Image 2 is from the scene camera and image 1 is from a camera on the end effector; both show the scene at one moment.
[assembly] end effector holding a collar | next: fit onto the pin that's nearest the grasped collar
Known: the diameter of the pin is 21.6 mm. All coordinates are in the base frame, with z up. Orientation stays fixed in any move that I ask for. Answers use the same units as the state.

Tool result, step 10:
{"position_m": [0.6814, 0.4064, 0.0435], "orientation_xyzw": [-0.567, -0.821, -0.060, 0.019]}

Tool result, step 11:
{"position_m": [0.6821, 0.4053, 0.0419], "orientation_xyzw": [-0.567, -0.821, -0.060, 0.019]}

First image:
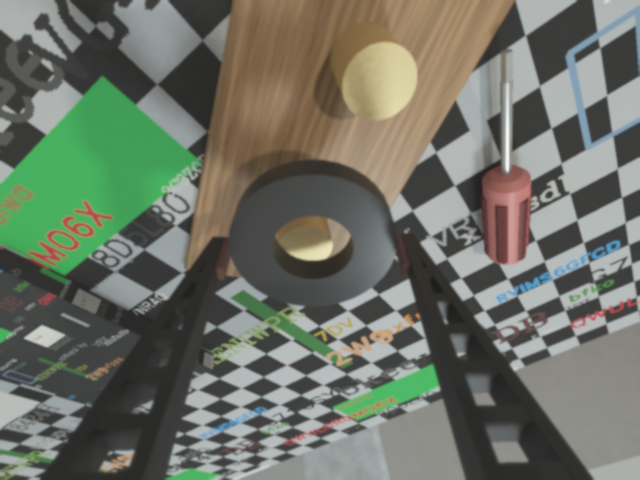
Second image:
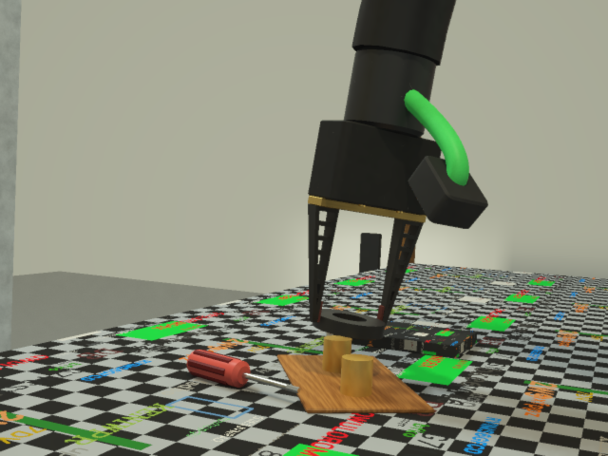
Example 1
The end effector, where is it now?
[0.6821, 0.4053, 0.0419]

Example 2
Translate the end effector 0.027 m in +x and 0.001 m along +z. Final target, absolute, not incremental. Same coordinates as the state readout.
[0.7091, 0.4053, 0.0429]

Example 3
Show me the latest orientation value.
[-0.567, -0.821, -0.060, 0.019]
